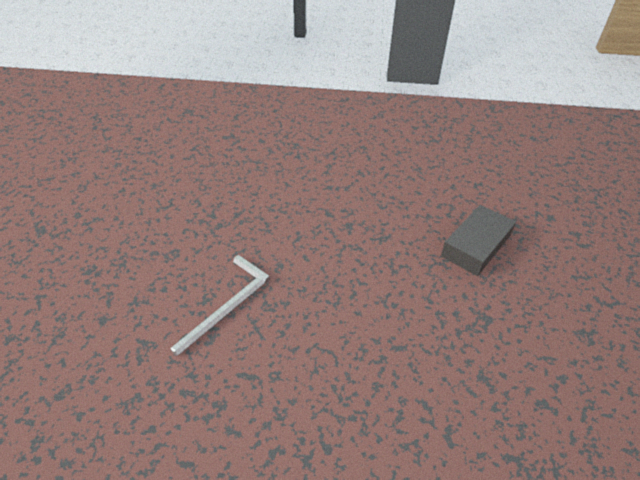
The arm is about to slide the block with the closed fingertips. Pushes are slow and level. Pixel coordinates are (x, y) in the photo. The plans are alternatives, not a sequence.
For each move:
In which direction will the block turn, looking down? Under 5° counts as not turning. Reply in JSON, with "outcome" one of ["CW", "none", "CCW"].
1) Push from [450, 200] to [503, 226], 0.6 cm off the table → {"outcome": "CW"}
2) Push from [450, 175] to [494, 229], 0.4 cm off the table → {"outcome": "CW"}
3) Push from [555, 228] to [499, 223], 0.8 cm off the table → {"outcome": "CCW"}
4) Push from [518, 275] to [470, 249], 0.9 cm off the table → {"outcome": "CW"}
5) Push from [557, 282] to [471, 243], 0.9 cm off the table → {"outcome": "CW"}
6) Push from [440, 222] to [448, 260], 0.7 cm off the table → {"outcome": "CCW"}
